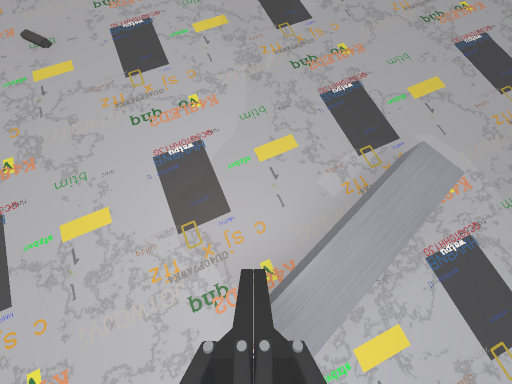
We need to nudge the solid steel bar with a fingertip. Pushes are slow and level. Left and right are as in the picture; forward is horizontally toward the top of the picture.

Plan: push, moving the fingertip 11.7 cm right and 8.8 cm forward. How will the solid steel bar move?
It slides along with almost no turn.

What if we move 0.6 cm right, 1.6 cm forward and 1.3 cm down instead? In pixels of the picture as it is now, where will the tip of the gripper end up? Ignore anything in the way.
[261, 256]

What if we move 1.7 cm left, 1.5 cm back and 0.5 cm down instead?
[230, 302]

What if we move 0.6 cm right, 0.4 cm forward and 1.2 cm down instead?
[260, 272]

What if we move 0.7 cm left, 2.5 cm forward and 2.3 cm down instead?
[245, 245]
